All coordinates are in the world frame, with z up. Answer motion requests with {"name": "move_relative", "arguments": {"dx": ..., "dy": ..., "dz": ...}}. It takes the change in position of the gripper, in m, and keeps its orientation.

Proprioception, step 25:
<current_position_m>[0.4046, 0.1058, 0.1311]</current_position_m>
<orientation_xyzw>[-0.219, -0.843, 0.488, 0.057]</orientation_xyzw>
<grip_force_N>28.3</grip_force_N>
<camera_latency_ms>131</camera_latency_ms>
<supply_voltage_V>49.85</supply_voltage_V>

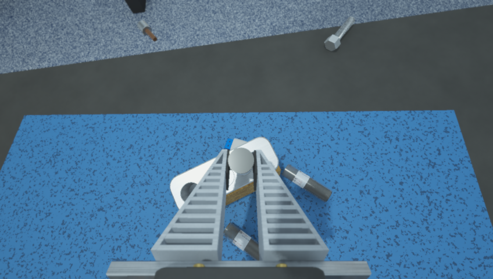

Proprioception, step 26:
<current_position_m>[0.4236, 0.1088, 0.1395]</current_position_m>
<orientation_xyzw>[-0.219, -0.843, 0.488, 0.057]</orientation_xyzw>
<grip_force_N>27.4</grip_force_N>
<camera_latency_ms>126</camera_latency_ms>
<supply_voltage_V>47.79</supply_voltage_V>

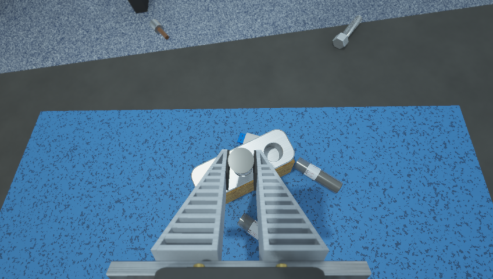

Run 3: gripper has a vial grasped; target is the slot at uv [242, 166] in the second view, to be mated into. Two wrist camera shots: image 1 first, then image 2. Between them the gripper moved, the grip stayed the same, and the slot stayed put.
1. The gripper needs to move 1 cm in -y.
{"name": "move_relative", "arguments": {"dx": 0.0000, "dy": -0.0100, "dz": 0.0000}}
